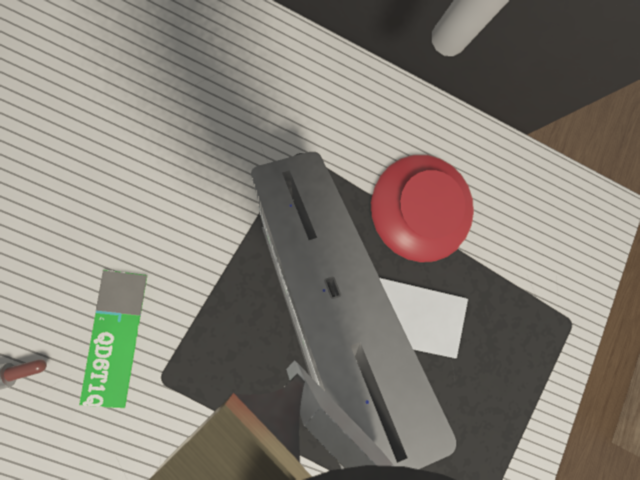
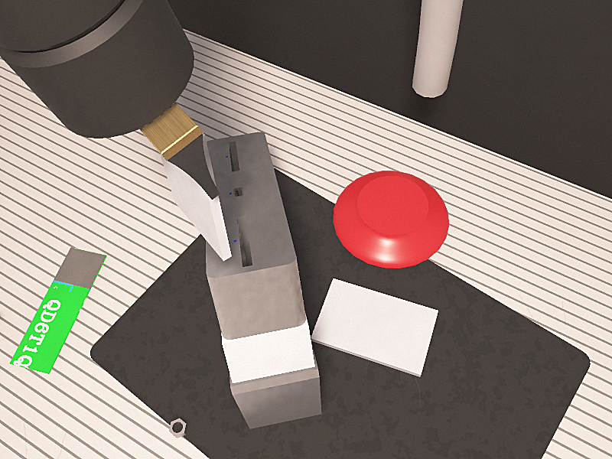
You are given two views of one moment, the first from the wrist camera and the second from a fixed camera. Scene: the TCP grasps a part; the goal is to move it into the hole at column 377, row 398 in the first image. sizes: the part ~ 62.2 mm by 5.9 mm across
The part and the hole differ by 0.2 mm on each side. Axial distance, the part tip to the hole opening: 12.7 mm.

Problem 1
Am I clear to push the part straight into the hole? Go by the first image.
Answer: No. Swing the part's rear end 8 deg left and 17 deg toward the top of the picture, pivoting on its tip. Roll it 26 deg clockwise, as seen from its rear end. Shift the part 24.2 mm right and 6.5 mm toward the top of the picture. Then push it straight in.
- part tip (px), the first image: (333, 409)
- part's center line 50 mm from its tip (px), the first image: (356, 442)
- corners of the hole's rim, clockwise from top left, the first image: (350, 345), (360, 341), (408, 458), (396, 463)
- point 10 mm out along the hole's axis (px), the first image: (379, 395)
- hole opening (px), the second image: (244, 239)
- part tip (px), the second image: (202, 228)
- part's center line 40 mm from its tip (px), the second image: (190, 185)
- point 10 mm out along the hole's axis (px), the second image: (241, 226)
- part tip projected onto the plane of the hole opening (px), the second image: (206, 244)
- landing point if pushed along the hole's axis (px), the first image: (332, 411)

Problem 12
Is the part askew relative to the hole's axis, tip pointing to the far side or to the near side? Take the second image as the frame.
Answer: far side

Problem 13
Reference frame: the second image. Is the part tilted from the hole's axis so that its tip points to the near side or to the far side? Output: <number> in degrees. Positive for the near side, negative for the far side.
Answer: -19
